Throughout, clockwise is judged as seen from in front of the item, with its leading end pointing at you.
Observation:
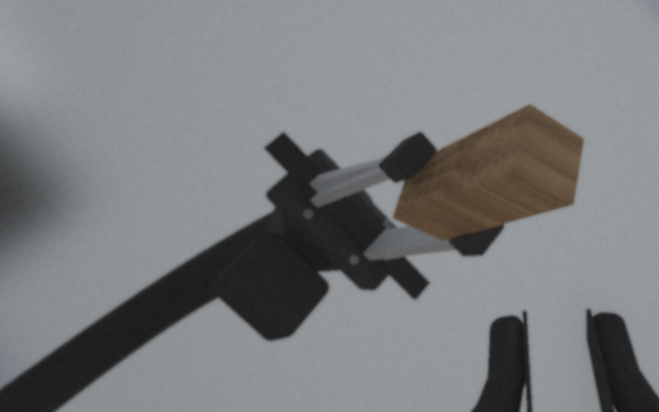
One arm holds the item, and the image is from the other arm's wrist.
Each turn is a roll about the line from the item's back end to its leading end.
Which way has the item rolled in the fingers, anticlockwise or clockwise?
anticlockwise
